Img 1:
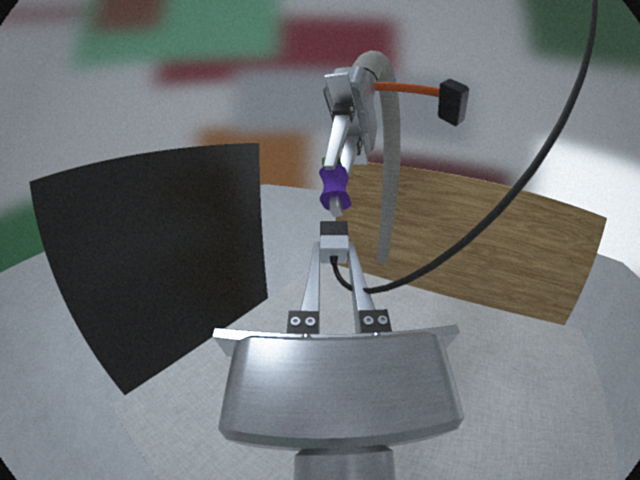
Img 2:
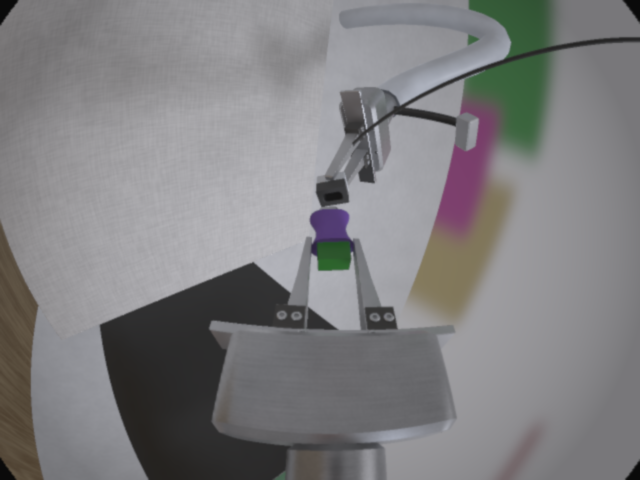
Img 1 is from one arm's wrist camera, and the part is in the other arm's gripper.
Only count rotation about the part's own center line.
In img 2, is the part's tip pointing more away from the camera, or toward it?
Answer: away

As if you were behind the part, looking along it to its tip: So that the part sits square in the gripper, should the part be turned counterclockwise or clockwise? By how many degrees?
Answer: 0 degrees
